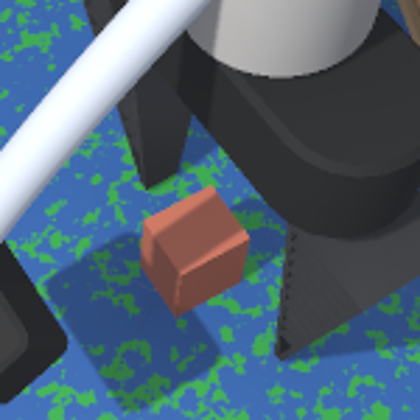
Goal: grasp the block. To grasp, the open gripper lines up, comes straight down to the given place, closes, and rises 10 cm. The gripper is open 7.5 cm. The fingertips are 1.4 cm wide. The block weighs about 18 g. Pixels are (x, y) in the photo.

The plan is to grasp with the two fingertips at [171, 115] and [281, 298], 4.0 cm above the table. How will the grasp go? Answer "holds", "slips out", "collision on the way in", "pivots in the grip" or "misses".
misses
